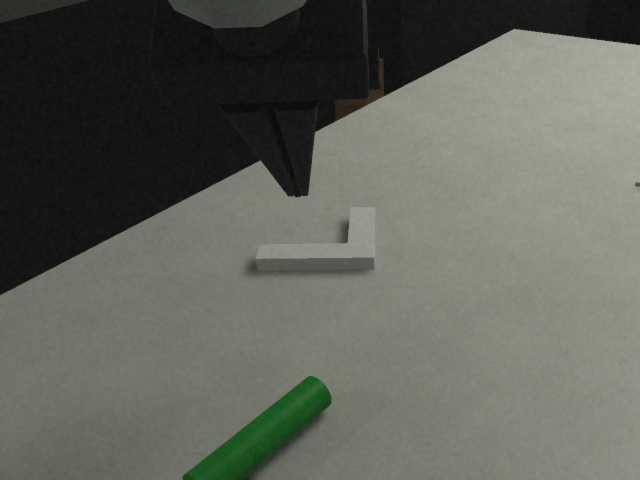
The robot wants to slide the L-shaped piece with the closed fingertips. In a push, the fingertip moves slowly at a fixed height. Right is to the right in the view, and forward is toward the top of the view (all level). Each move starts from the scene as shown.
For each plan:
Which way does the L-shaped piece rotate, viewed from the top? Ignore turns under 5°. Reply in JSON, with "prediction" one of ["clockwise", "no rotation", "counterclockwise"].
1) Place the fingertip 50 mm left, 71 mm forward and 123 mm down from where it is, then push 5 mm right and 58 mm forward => {"prediction": "clockwise"}
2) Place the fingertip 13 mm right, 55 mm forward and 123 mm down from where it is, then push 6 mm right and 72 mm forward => {"prediction": "no rotation"}
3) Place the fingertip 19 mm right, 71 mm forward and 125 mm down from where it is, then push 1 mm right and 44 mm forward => {"prediction": "no rotation"}
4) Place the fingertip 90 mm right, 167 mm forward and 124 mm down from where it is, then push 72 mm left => {"prediction": "counterclockwise"}
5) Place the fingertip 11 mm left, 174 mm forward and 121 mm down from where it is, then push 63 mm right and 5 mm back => {"prediction": "clockwise"}
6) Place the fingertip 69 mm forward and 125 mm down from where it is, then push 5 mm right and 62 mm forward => {"prediction": "clockwise"}
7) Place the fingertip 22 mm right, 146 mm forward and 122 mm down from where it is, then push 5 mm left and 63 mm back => {"prediction": "no rotation"}
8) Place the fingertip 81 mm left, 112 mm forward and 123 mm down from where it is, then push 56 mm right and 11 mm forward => {"prediction": "no rotation"}
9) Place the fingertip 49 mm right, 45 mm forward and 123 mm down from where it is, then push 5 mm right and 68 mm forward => {"prediction": "counterclockwise"}
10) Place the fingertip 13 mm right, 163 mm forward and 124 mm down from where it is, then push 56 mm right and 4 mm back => {"prediction": "clockwise"}
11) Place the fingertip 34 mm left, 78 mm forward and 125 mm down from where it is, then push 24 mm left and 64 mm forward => {"prediction": "clockwise"}
